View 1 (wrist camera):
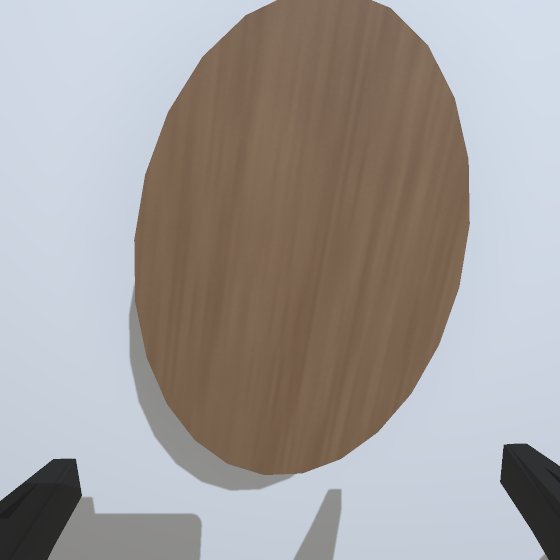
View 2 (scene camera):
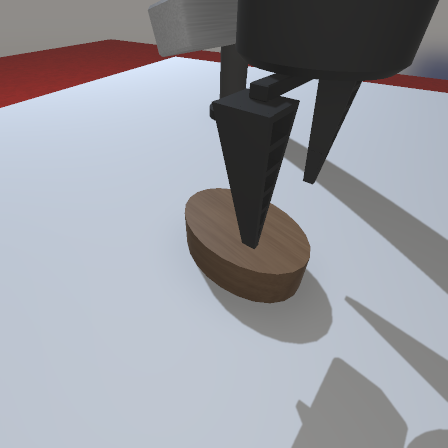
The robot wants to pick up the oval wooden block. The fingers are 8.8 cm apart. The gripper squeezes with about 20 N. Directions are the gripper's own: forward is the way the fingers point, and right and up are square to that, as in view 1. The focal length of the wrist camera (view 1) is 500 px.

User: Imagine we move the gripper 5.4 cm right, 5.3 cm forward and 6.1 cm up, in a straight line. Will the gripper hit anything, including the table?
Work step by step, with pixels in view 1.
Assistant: Path of the gripper's tip: (289, 470) to (475, 153)
Height above the table: 7.6 cm to 2.4 cm
After 6.9 cm, a finger hits the oval wooden block at (258, 217).
Answer: Yes.

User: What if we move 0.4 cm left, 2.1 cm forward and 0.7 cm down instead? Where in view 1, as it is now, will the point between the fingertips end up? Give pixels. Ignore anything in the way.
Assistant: (274, 444)

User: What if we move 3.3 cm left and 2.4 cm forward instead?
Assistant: (159, 414)

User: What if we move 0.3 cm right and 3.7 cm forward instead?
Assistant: (298, 385)
